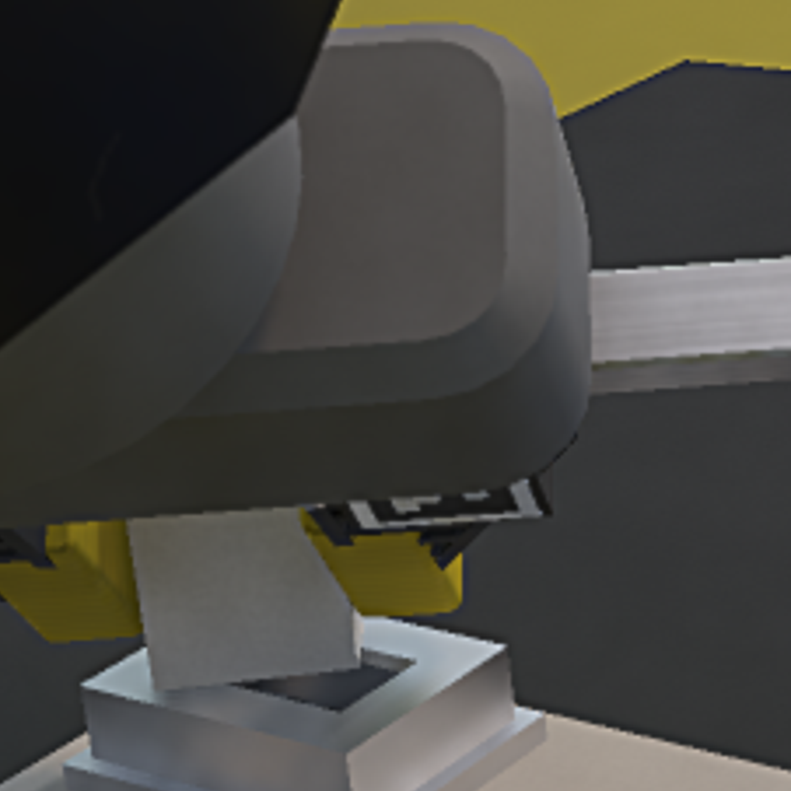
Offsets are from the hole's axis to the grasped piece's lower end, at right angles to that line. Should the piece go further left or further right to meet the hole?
right

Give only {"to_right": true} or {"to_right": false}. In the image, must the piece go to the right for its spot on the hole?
{"to_right": true}

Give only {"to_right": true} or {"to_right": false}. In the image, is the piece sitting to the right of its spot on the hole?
{"to_right": false}

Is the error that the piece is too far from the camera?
Yes

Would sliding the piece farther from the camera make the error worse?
Yes

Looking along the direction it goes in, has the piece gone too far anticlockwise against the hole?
Yes

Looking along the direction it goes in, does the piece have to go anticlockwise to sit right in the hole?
No

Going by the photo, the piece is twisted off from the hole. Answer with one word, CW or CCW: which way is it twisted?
CCW

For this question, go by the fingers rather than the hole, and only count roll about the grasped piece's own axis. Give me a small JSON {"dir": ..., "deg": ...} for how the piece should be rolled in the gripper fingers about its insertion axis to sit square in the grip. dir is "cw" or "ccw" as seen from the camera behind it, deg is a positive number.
{"dir": "cw", "deg": 5}

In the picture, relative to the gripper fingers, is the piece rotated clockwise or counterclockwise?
It's rotated counterclockwise.

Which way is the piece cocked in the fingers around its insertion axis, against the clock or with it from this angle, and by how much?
Against the clock, 5°
